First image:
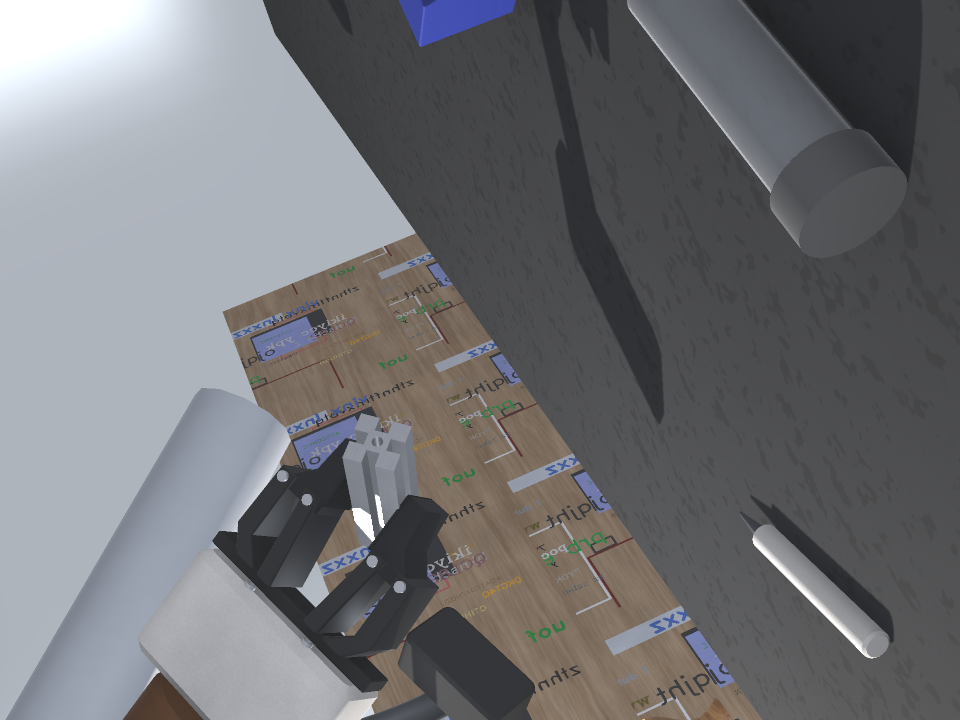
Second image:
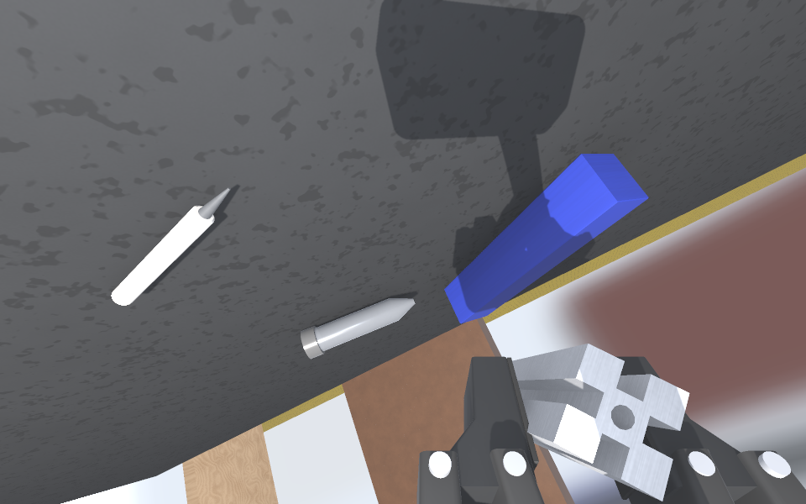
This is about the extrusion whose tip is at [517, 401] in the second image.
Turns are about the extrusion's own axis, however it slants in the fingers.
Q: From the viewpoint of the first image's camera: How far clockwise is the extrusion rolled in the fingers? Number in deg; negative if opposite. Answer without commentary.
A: -28
